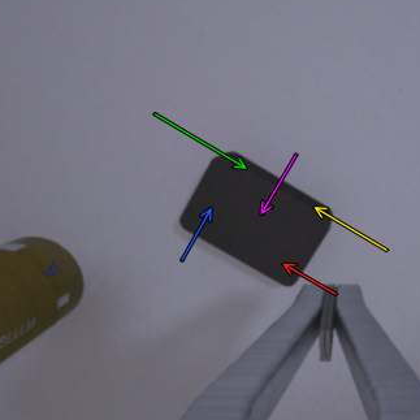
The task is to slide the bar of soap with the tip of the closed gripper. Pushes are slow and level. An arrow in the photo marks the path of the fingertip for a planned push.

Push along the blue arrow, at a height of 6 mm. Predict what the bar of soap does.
It slides, and turns clockwise by about 20° (seen from above).
